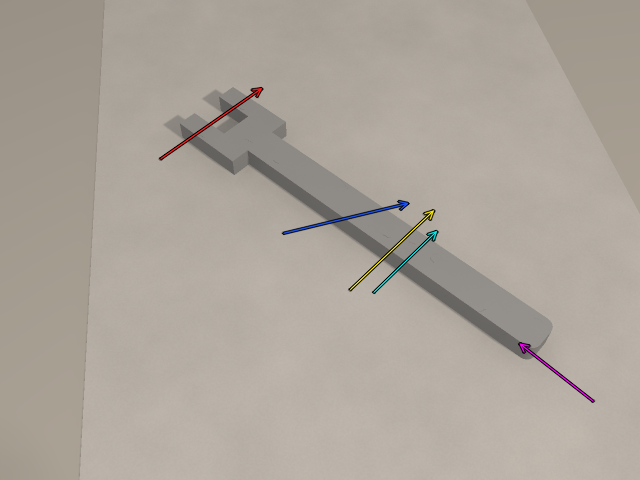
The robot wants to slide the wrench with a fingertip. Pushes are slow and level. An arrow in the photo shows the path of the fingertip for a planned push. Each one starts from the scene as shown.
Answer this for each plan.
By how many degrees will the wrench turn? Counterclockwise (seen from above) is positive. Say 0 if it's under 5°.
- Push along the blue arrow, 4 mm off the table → 17
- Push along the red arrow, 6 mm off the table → -25
